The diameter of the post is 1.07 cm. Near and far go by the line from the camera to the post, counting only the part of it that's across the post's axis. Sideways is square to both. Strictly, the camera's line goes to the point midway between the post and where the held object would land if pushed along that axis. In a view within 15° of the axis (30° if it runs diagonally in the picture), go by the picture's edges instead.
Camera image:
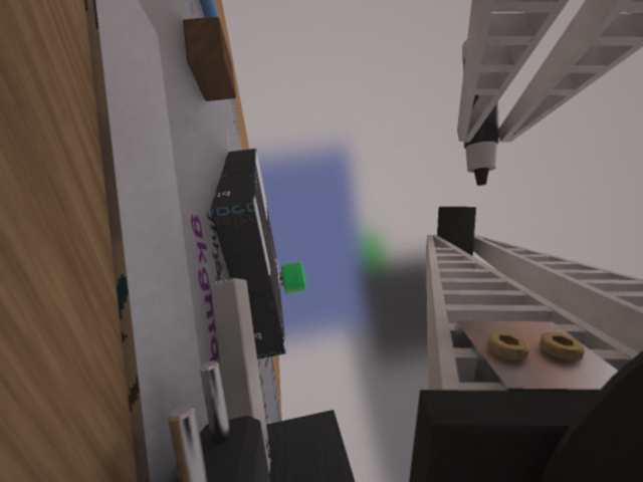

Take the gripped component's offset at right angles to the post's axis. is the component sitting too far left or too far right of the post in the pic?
too far left
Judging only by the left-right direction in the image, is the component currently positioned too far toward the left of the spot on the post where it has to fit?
Yes
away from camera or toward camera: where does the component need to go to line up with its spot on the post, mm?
toward camera, 10 mm
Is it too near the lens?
No
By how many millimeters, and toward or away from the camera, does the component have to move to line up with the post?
10 mm toward the camera.
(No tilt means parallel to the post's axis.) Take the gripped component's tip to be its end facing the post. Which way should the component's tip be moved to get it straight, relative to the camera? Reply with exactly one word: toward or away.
away
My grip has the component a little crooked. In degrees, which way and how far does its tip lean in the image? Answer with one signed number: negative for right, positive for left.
-4°
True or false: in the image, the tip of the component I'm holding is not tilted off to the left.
True
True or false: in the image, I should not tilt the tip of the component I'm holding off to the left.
False
